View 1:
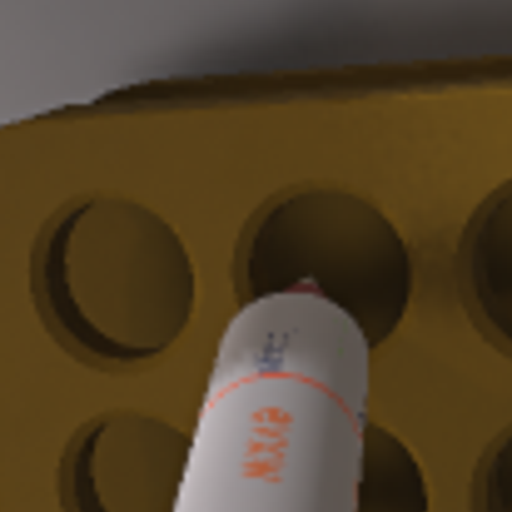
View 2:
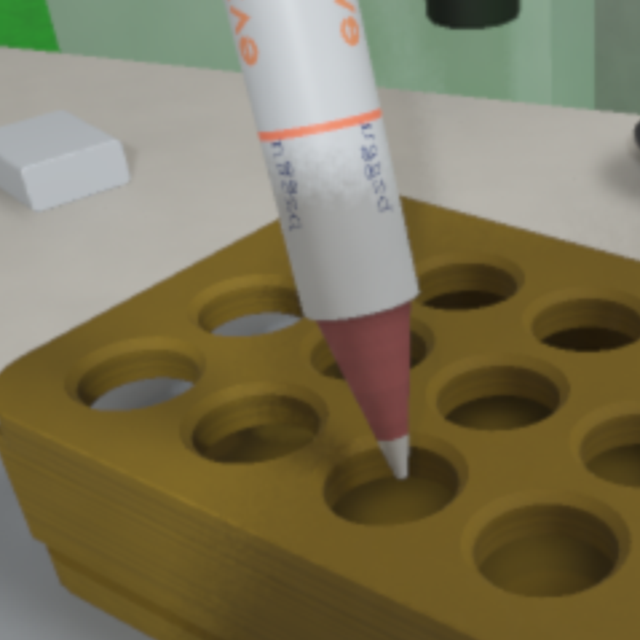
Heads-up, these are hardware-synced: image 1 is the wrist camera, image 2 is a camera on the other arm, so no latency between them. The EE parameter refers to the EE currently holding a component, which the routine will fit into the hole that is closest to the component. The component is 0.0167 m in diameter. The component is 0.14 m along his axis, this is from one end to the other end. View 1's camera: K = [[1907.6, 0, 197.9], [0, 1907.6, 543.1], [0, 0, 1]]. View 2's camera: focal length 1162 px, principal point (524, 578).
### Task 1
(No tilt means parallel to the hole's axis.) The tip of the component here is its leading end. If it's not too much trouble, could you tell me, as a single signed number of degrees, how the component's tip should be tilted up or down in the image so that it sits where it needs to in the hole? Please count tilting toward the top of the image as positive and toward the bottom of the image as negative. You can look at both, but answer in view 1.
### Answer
-5°
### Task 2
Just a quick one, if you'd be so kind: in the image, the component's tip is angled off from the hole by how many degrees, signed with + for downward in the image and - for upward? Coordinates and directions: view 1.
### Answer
-5°
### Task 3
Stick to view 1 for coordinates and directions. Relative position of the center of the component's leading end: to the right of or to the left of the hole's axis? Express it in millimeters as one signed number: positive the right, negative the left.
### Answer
-1.9
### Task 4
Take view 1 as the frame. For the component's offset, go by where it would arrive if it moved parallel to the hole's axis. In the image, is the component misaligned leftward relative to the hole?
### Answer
Yes
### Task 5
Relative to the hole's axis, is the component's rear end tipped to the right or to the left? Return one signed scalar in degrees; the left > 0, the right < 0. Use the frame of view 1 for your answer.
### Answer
-16
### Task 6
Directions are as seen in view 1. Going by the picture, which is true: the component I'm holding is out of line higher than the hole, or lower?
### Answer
lower
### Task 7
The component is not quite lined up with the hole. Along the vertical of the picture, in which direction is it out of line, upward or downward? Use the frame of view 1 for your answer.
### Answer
Downward
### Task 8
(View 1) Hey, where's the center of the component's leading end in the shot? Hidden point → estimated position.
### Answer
(308, 283)
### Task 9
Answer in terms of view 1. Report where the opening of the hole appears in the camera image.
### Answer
(324, 278)
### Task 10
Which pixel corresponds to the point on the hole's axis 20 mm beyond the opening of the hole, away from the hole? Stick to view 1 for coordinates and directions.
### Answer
(268, 316)
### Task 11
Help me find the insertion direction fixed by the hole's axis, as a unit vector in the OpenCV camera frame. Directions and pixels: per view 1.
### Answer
[0.38, -0.34, 0.86]
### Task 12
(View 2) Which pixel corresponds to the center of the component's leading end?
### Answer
(401, 476)
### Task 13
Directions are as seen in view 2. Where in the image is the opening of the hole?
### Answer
(389, 476)
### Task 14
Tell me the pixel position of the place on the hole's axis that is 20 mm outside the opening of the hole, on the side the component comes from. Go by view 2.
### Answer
(375, 362)
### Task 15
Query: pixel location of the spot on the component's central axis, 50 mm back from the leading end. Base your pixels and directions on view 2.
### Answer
(322, 132)
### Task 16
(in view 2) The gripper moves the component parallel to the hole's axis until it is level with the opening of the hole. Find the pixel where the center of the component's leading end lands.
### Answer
(401, 478)
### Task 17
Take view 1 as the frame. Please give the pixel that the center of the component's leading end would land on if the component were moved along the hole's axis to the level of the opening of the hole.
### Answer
(309, 282)
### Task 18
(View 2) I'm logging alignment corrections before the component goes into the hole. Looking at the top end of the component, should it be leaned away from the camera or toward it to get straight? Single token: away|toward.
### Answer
toward
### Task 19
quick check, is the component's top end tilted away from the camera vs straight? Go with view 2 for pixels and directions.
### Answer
yes
